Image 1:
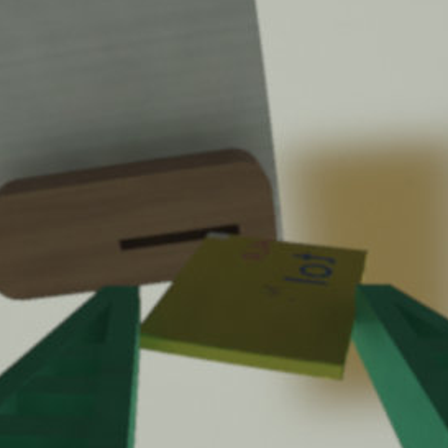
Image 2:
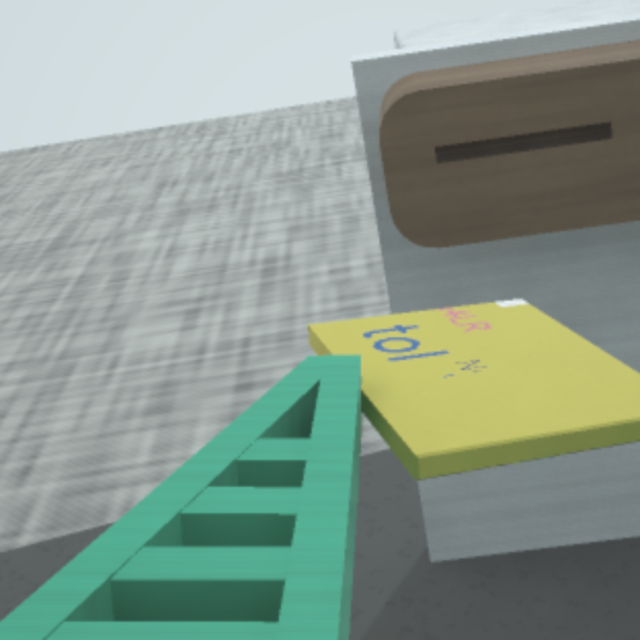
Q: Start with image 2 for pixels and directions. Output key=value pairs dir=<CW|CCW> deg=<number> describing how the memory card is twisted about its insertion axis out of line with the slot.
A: dir=CW deg=8

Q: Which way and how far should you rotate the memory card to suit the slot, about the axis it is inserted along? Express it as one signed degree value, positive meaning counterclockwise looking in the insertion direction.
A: +8°

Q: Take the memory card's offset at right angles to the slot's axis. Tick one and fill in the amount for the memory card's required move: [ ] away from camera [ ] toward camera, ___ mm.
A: Toward camera, 5.8 mm

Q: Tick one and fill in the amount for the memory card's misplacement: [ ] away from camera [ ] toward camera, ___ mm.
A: Away from camera, 5.8 mm

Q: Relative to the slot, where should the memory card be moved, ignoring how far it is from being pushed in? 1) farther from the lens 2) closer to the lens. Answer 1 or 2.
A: 2

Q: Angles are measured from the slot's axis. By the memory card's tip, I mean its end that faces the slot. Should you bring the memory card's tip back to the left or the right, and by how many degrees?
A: The right, 19°

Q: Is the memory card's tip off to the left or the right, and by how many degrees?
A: The left, 19°

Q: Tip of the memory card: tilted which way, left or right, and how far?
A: 19° to the left

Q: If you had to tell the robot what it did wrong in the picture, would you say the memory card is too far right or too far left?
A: I'd say it's too far left.
